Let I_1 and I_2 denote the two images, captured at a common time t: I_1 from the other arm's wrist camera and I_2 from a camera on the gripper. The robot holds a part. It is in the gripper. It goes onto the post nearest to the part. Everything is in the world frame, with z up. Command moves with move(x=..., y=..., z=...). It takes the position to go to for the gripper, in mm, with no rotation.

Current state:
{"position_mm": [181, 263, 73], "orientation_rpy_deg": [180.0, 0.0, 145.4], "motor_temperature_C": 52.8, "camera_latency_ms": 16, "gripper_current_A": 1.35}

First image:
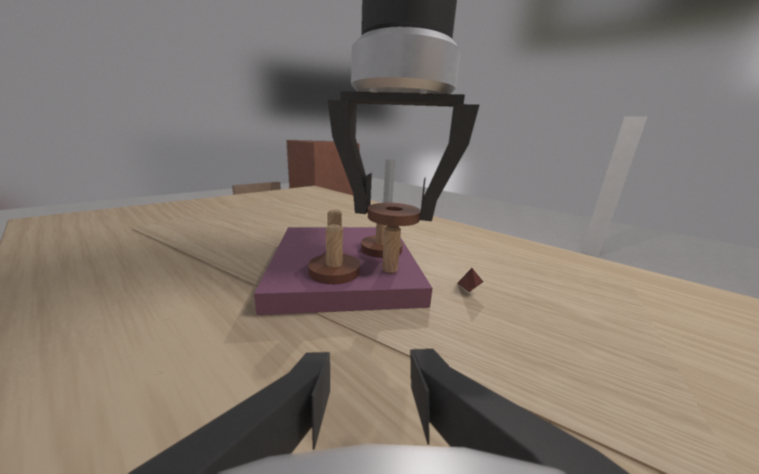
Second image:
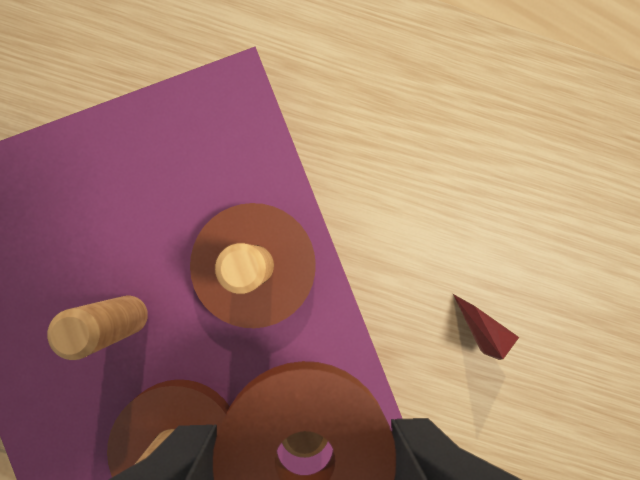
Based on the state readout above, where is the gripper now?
[181, 263, 73]
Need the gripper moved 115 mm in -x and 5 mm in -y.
move(x=66, y=258, z=73)
